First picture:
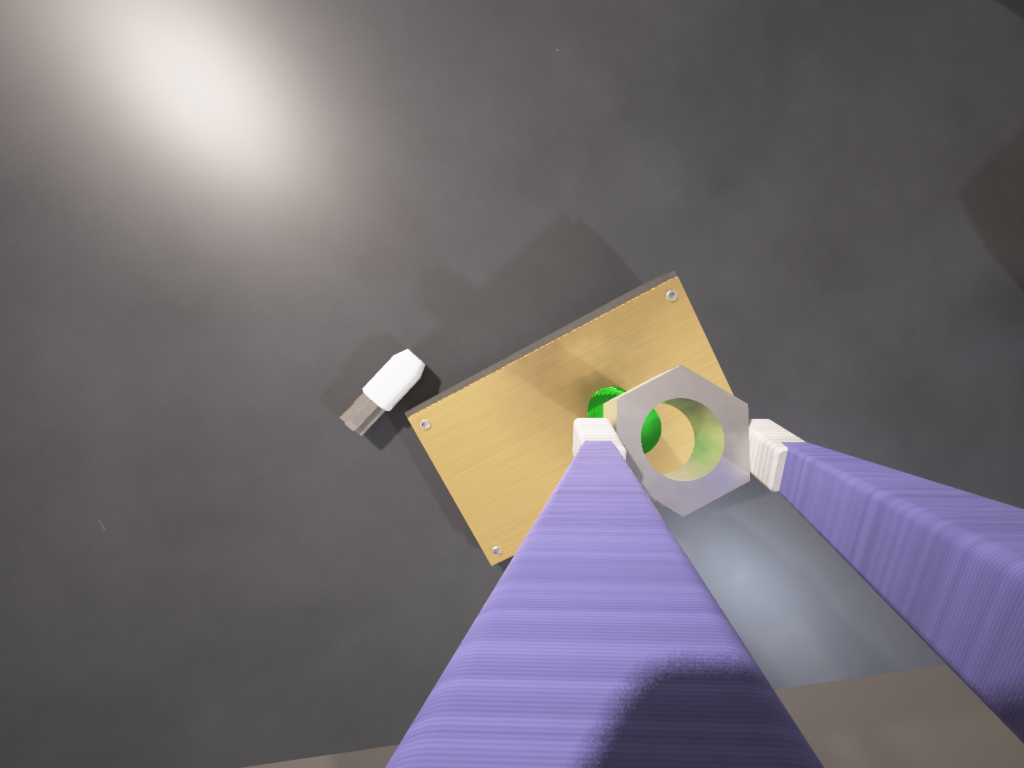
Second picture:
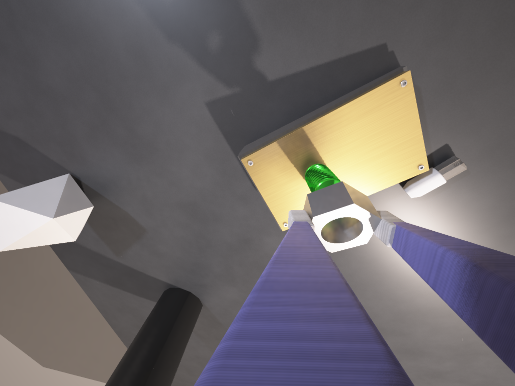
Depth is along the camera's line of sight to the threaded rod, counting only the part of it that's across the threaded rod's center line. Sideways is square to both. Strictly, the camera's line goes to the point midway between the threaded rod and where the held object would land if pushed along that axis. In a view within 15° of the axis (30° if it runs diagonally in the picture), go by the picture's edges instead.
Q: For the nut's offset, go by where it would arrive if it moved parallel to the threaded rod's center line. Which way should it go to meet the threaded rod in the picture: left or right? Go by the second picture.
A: Right
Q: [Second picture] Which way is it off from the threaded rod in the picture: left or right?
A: Left
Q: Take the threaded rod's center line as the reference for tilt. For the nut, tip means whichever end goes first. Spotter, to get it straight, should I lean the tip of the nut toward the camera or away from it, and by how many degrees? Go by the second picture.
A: Away from the camera, 12°
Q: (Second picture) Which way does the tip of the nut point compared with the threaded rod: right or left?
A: Right
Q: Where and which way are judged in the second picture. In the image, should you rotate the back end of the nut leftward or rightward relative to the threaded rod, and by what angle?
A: Rightward, 9°
